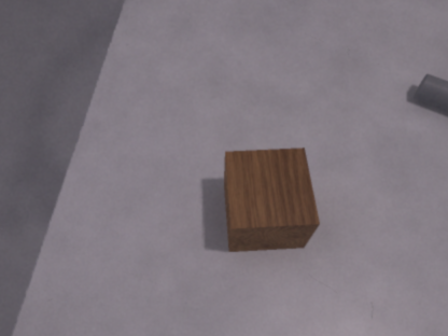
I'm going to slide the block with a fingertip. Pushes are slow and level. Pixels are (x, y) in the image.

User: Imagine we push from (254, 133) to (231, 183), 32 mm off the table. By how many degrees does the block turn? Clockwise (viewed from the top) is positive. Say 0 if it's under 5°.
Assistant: -29
